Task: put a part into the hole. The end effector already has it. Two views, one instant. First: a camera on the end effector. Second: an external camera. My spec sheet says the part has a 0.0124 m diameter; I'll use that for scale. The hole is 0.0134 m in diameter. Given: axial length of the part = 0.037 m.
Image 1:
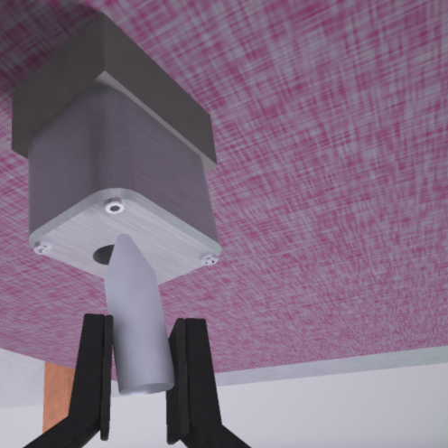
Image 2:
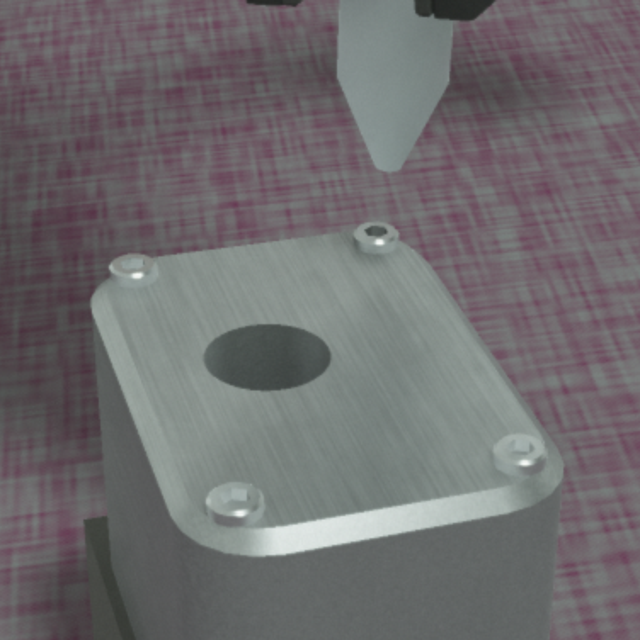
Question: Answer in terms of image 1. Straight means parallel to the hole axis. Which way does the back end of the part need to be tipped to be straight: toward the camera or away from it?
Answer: The back end needs to be tipped toward the camera.
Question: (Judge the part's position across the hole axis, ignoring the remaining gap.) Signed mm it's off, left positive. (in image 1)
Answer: -3 mm
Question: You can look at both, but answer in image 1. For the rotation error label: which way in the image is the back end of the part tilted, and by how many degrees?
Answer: Right, 2.5°
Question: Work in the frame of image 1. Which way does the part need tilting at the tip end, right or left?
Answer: Right
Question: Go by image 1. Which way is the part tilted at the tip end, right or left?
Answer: Left
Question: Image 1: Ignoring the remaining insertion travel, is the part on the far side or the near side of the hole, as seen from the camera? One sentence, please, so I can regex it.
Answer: It is on the near side.
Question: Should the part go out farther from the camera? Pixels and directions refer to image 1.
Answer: Yes
